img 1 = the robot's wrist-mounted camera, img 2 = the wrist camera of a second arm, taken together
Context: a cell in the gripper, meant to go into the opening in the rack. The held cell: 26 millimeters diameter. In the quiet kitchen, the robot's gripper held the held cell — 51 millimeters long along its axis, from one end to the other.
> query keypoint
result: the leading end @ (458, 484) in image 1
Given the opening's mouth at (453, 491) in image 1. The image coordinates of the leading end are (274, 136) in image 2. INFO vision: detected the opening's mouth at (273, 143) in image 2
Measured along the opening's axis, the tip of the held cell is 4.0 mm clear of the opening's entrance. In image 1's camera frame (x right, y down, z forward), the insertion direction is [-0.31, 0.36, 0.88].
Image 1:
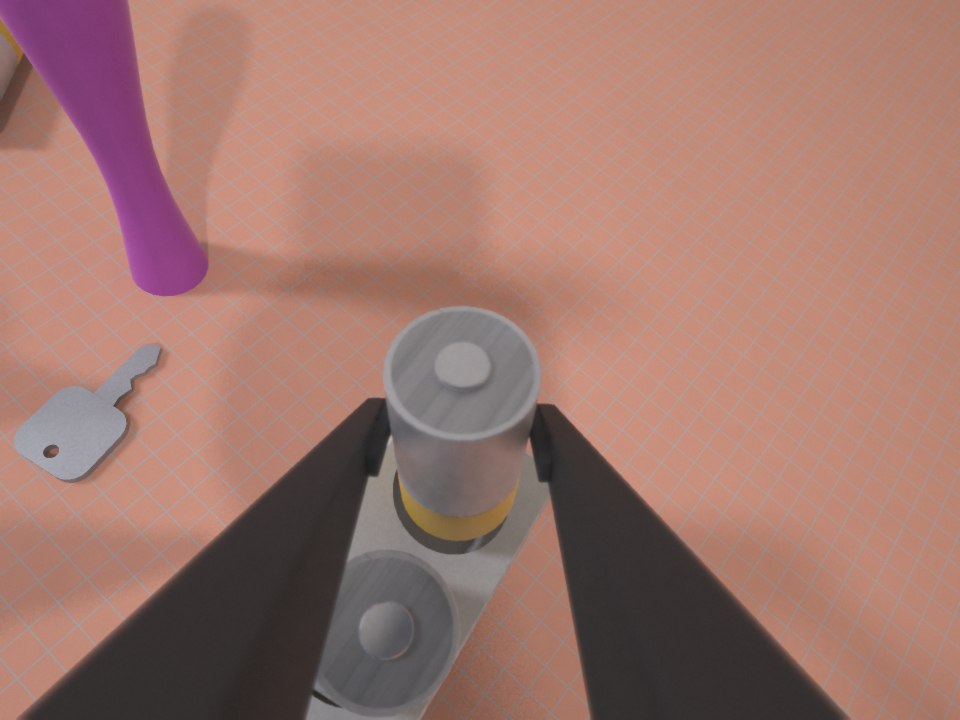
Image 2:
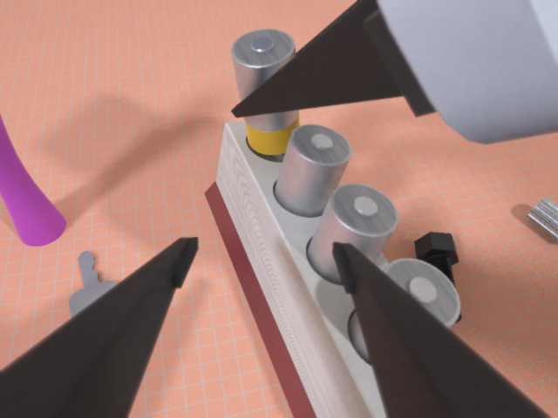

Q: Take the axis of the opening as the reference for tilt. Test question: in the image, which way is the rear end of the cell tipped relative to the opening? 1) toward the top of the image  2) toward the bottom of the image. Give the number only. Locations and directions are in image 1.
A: 1

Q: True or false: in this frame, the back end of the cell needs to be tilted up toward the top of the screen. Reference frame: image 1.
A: False

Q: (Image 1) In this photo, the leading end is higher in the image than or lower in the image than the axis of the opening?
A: higher

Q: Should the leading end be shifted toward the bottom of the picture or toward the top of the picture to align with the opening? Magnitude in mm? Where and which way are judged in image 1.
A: 0.8 mm down
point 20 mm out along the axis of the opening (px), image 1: (480, 472)
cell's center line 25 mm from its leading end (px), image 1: (460, 435)
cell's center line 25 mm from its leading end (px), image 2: (268, 95)
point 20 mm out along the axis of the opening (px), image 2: (282, 110)
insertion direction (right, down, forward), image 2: [-0.21, 0.67, 0.72]
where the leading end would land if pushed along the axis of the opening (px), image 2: (272, 142)
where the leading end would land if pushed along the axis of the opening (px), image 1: (453, 487)

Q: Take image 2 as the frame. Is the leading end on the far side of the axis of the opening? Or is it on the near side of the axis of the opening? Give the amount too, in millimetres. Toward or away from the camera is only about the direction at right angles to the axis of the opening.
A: 0.4 mm to the far side
